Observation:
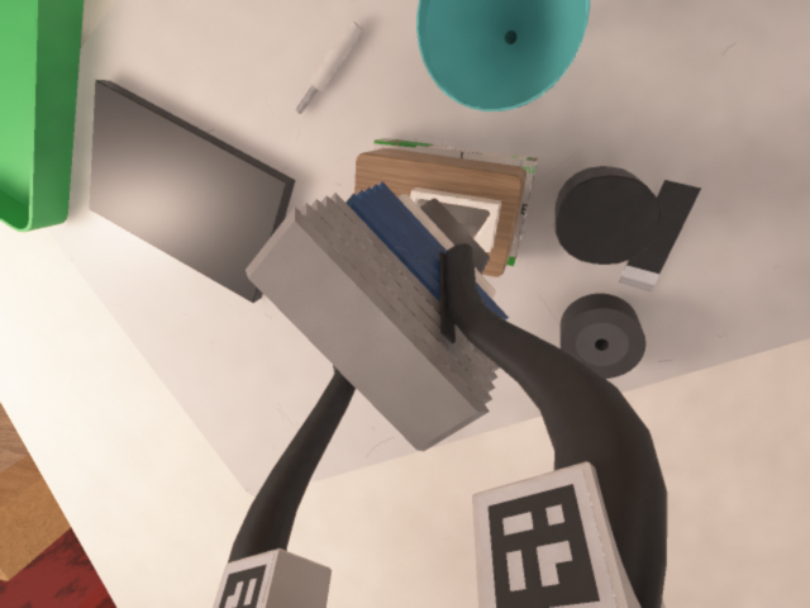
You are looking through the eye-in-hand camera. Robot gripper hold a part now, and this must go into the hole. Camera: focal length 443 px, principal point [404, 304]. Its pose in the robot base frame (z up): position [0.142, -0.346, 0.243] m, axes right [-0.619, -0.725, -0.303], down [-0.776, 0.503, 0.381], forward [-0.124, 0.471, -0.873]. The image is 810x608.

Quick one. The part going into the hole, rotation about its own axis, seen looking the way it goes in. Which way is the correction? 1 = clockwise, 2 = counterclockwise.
2
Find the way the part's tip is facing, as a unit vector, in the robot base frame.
[0.00, -0.01, -1.00]
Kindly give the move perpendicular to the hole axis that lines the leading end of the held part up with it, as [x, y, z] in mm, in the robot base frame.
[4.0, 3.7, 0.0]
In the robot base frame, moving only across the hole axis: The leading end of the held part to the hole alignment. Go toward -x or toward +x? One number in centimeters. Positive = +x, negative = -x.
+0.4
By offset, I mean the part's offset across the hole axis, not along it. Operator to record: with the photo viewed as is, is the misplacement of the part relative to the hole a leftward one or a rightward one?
Rightward
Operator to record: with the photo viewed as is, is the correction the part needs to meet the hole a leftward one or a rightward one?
Leftward
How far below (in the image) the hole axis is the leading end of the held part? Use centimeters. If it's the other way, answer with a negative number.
+0.1
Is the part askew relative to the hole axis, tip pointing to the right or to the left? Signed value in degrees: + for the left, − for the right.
-0.6
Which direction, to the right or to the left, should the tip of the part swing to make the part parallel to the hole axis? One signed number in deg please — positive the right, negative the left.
-0.6
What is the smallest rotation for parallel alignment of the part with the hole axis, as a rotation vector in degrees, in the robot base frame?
[1, 0, 0]
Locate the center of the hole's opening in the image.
[450, 221]
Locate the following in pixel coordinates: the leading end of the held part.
[450, 238]
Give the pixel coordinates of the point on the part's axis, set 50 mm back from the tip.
[411, 283]
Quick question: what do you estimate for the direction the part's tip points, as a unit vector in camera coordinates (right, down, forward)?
[0.31, -0.38, 0.87]
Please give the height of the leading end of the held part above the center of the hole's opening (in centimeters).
2.5 cm
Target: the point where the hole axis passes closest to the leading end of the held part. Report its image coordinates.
[436, 235]
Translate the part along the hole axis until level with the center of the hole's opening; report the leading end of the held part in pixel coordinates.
[463, 223]
